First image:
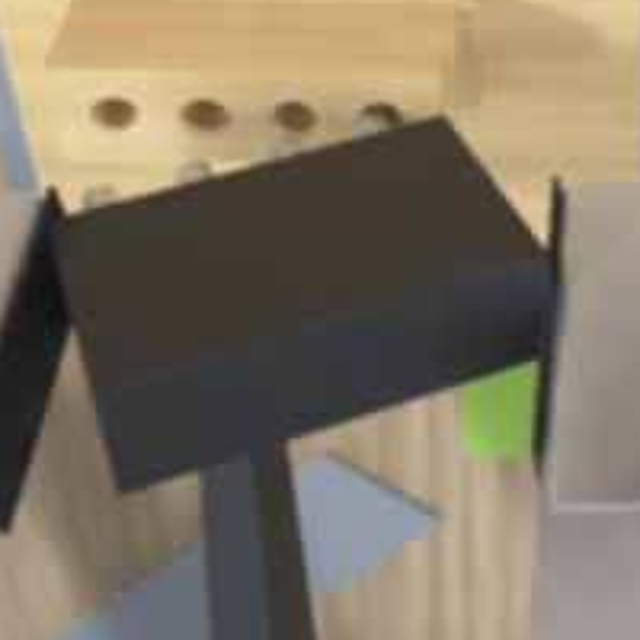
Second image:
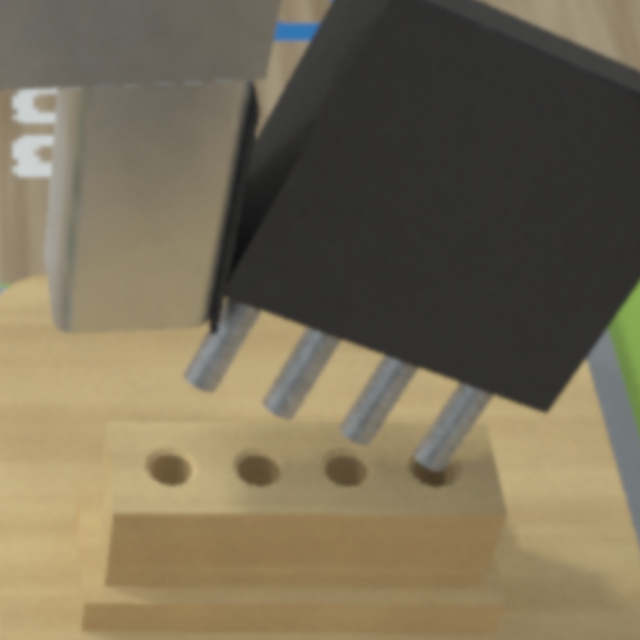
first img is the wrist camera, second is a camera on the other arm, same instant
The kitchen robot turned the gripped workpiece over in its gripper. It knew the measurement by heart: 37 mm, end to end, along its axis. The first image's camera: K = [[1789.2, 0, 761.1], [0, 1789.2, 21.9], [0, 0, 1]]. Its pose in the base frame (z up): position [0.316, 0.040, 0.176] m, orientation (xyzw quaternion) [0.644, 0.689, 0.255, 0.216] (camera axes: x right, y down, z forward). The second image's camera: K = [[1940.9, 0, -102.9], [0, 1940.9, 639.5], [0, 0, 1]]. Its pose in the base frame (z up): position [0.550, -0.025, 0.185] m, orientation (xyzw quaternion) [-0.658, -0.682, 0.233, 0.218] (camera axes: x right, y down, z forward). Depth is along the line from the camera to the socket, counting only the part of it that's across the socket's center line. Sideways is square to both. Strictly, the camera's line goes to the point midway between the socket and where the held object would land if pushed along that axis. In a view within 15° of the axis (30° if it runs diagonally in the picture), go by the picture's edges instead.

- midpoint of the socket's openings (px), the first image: (250, 119)
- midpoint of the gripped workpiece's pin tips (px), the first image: (240, 163)
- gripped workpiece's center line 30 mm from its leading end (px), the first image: (319, 326)
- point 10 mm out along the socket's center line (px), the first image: (228, 196)
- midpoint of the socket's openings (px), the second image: (303, 467)
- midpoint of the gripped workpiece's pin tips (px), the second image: (316, 422)
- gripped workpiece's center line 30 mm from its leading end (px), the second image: (504, 121)
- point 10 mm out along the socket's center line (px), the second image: (321, 389)
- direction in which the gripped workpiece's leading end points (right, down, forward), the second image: [-0.39, 0.75, 0.53]
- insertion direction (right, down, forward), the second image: [0.01, 0.61, 0.80]
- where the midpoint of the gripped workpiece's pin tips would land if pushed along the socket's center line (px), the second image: (305, 467)
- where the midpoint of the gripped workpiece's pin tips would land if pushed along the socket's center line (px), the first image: (253, 119)

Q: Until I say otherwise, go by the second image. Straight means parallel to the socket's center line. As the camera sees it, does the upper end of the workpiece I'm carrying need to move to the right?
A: No

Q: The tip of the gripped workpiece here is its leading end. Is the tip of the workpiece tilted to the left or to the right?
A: The tip is tilted to the left.

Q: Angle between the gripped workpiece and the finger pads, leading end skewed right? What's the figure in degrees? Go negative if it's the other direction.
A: -24.9

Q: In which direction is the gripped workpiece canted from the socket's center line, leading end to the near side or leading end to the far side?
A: near side

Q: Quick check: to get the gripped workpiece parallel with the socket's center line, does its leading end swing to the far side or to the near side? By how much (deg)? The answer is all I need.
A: far side, 23.4°

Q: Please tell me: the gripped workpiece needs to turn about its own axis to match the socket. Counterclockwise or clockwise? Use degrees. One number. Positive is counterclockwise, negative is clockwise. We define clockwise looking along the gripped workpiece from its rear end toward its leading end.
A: -3.4
